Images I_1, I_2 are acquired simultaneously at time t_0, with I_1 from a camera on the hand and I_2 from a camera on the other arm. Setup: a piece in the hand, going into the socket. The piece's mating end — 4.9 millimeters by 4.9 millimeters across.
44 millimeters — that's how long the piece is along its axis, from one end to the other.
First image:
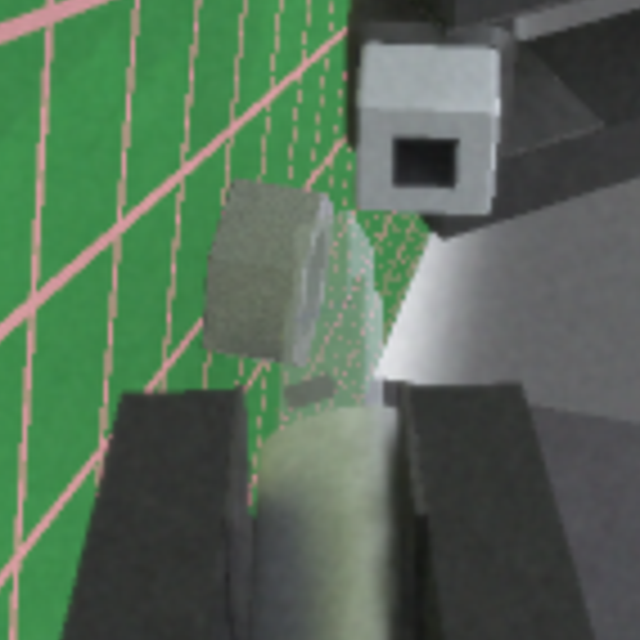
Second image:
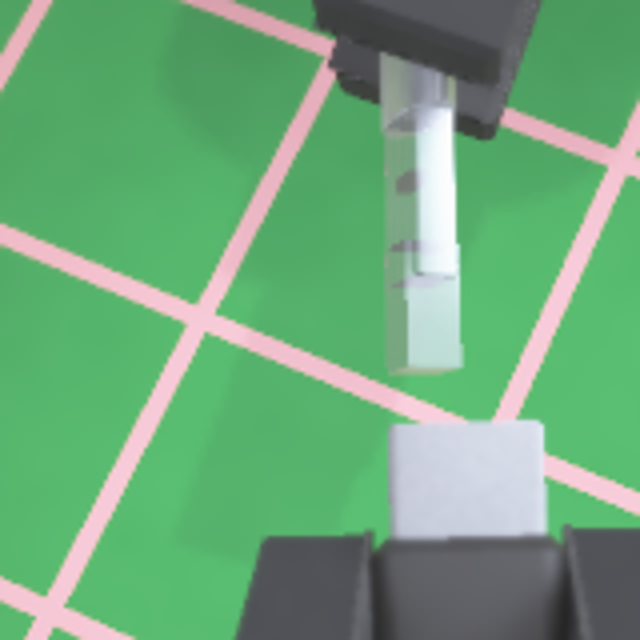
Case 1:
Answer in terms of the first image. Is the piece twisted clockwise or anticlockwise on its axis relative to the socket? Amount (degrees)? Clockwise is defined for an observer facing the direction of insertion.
Anticlockwise, 25.1 degrees
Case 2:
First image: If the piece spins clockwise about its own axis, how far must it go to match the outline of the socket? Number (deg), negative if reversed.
25.1
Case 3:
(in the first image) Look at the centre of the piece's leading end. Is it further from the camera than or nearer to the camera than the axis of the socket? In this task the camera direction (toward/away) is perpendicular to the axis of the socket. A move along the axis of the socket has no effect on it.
Further
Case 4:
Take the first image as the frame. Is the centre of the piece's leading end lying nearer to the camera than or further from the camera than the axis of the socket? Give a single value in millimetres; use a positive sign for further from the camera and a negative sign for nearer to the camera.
3.8
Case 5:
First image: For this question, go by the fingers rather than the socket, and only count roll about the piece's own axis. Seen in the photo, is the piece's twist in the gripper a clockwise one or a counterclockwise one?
It's a counterclockwise twist.
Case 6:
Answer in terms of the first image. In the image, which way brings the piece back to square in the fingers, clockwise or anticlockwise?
clockwise
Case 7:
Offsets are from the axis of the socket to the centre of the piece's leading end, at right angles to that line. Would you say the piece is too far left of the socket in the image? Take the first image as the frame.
Yes
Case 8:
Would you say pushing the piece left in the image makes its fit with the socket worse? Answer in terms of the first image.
Yes
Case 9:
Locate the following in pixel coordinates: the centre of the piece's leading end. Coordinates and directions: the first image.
x=335, y=237
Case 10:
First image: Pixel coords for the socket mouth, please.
x=424, y=163
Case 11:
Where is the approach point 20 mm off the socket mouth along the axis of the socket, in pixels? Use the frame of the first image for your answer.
x=416, y=328
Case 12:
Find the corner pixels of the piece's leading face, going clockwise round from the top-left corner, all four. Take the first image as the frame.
x=296, y=226, x=350, y=208, x=374, y=248, x=322, y=266
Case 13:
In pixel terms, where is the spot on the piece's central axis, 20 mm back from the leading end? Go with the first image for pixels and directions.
x=330, y=415
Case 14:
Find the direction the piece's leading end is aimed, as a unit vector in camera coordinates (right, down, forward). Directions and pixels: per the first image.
[0.00, -0.70, 0.71]
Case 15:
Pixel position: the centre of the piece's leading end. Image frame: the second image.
x=423, y=370
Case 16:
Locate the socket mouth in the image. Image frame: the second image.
x=465, y=430
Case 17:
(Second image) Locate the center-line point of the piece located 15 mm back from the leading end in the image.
x=419, y=198
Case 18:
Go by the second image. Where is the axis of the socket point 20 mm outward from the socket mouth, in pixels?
x=459, y=188
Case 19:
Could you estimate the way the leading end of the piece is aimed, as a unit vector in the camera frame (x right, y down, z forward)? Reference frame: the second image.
[0.03, 1.00, -0.06]
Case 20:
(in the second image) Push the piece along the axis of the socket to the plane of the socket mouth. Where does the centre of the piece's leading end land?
x=425, y=442
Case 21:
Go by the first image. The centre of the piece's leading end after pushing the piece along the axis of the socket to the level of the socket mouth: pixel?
x=341, y=190
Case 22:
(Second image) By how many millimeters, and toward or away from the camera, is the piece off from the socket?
7.2 mm away from the camera.
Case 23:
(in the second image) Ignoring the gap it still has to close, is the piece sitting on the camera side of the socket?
No
